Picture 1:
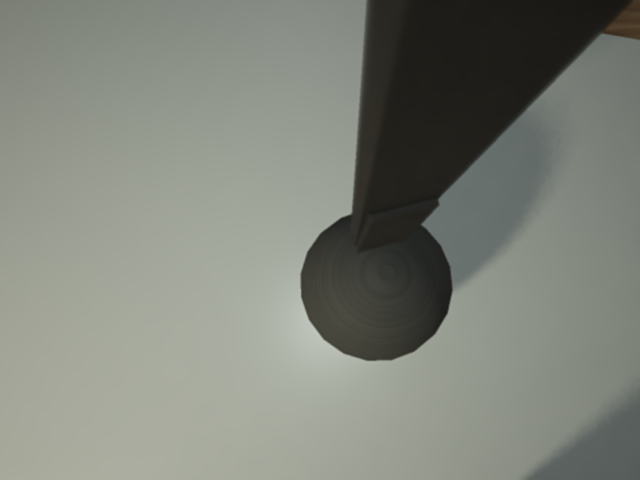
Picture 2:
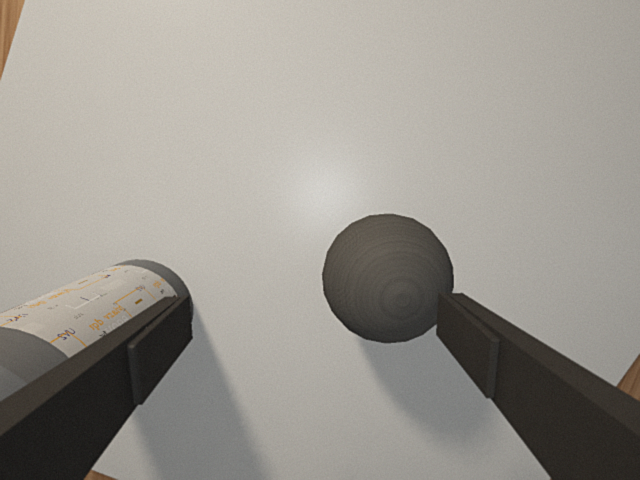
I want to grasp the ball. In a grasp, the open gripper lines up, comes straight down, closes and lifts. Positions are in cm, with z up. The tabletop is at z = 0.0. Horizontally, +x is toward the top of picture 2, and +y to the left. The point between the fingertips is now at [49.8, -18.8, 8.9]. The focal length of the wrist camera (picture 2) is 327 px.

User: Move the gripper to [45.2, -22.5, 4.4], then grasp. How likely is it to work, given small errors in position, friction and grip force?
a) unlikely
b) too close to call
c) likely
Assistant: a

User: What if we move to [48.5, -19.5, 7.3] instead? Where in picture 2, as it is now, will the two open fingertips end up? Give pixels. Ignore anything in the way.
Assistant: [224, 330] and [434, 327]

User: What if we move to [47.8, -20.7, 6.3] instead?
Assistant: [260, 336] and [453, 333]
